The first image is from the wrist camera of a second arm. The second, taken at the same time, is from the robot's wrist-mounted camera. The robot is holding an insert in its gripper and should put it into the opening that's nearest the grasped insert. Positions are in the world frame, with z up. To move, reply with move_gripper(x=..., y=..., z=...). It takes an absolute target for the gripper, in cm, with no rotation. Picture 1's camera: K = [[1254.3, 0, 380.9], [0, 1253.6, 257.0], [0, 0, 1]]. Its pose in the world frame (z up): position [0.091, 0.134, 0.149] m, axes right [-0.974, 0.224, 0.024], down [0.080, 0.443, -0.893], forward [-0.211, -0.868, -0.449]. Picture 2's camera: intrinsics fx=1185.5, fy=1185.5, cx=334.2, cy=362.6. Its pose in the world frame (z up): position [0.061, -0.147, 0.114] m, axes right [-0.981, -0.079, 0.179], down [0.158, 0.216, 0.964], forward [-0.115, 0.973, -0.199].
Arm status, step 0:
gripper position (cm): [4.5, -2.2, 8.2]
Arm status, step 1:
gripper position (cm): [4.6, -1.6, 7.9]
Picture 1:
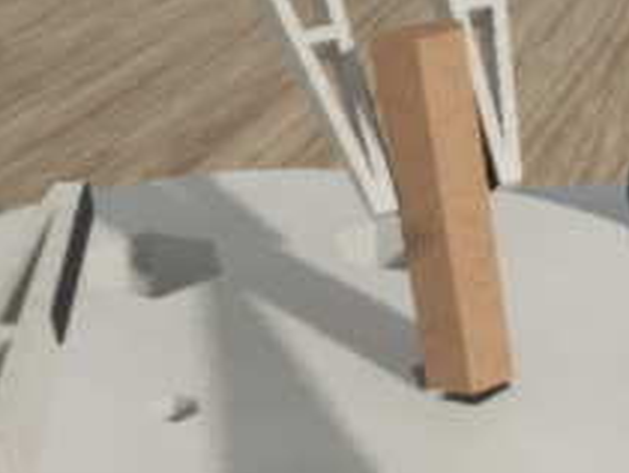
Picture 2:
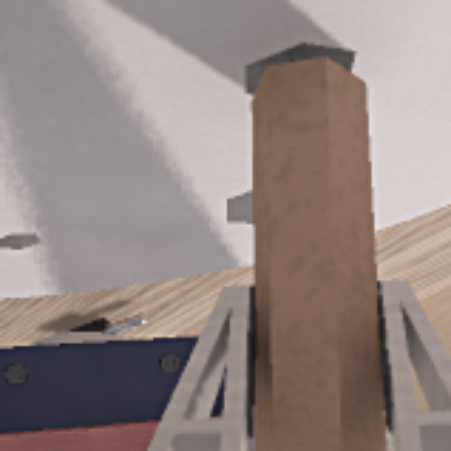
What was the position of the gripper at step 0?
[4.5, -2.2, 8.2]
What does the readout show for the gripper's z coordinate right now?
7.9 cm
